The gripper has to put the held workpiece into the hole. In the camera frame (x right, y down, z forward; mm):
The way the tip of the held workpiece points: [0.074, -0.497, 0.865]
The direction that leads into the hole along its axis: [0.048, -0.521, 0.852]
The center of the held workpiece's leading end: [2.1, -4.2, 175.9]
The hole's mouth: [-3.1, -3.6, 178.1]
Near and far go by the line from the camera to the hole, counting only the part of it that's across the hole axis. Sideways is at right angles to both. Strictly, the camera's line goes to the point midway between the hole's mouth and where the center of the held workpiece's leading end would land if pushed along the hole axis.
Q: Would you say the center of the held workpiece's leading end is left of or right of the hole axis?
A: Right
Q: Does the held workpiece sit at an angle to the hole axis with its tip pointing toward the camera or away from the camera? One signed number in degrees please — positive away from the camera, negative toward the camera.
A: 1
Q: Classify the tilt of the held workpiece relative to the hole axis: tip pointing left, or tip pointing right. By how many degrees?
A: 2° right
